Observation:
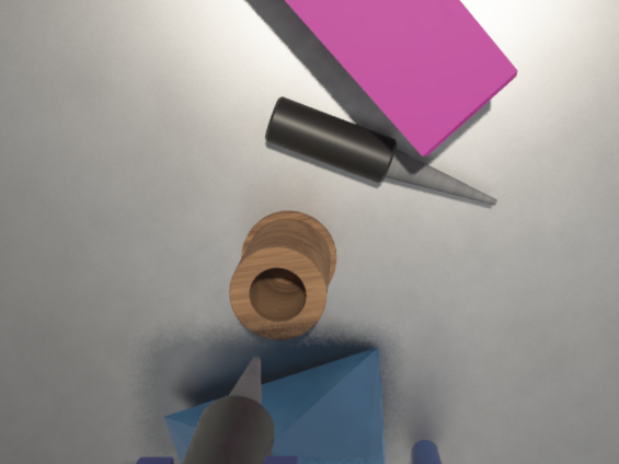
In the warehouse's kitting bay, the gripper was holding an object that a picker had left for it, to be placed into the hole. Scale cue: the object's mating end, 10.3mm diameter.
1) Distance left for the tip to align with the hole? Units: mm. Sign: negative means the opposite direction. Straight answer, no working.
-0.3
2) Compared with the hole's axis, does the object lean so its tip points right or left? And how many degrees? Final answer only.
left, 1°
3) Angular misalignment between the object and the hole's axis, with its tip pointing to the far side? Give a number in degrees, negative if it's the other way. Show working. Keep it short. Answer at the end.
Tip at (256, 360)
50 mm back along its center line: (229, 454)
If it were straight, that would be at (224, 463)
The difference has a component of 9.7 px to the near side
At about 4.56 px/mm, that's 9.7 / 4.56 = 2.1 mm
Its rear end leans asin(2.1 / 50) = 2° that way, so its tip points to the far side
So: 2
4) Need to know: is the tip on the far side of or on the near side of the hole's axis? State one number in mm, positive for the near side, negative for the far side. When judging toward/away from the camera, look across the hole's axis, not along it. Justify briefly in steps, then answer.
Tip at (256, 360), hole at (277, 295)
Gap along the axis ≈ 40.0 mm
Pushed straight in, it lands at (272, 308)
Its miss has a component of 14.2 px to the far side
Scale that way ≈ 3.08 px/mm
Offset = 14.2 / 3.08 = 4.6 mm
So: -4.6
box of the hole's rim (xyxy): [249, 267, 306, 321]
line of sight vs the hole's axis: 19°
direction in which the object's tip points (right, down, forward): [-0.02, -0.27, 0.96]
